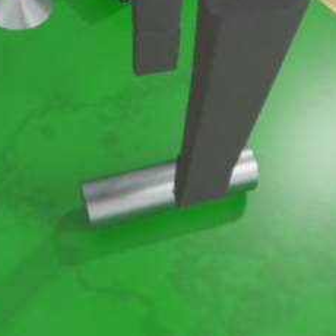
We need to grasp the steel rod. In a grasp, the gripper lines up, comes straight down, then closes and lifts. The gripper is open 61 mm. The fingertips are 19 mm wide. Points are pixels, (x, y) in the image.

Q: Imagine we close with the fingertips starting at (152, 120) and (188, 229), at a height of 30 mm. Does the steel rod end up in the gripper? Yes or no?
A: No
